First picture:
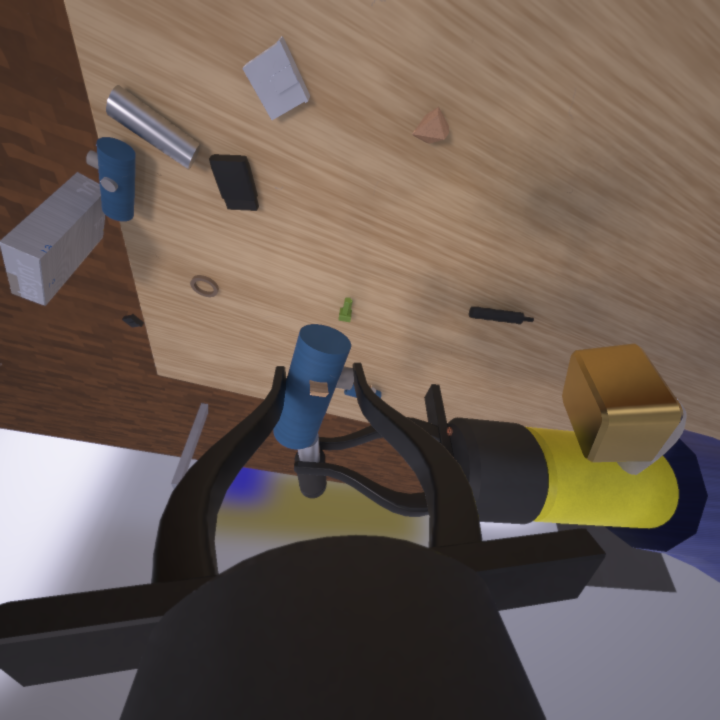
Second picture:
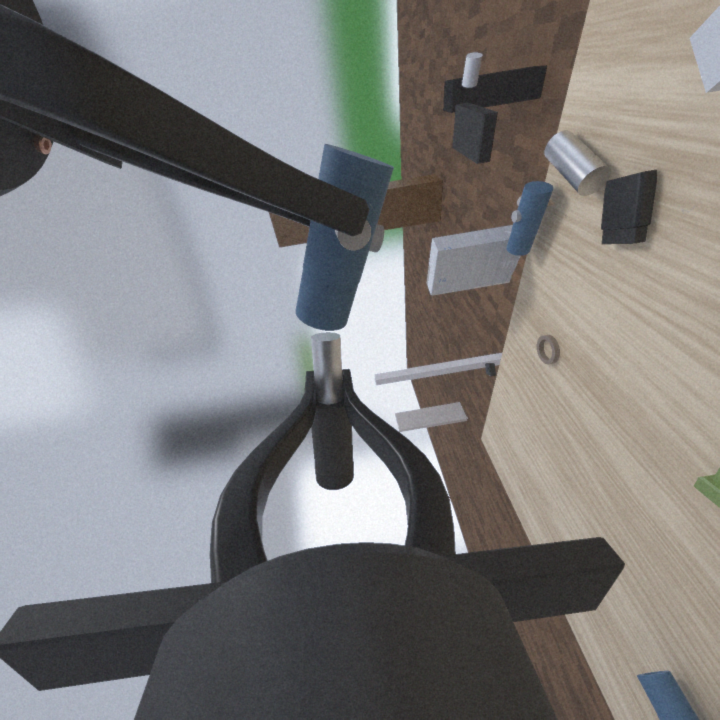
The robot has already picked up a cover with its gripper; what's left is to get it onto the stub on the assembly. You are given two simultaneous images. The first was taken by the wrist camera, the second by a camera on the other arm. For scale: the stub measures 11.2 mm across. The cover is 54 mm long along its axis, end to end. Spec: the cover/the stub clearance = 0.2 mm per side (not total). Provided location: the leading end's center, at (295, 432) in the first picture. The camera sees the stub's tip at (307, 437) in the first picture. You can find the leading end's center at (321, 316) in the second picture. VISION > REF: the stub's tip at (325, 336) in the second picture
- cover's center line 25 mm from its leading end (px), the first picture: (307, 393)
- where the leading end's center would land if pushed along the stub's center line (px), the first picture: (296, 438)
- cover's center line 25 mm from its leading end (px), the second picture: (336, 254)
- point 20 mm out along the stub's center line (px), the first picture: (304, 416)
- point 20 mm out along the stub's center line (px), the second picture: (322, 282)

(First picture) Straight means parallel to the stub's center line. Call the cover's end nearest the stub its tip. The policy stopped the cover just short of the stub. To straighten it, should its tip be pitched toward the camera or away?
Its tip should be pitched away from the camera.

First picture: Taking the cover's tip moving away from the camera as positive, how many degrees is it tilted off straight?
-11°

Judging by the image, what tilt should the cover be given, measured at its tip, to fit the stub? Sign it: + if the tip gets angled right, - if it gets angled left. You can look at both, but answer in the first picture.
19°

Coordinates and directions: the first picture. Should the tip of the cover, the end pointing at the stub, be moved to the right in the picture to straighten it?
Yes

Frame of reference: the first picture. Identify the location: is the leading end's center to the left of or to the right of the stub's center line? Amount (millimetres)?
5 mm left
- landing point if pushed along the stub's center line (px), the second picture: (322, 332)

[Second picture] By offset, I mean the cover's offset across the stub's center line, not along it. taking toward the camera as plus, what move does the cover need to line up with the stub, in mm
+5 mm

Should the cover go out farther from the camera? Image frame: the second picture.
No
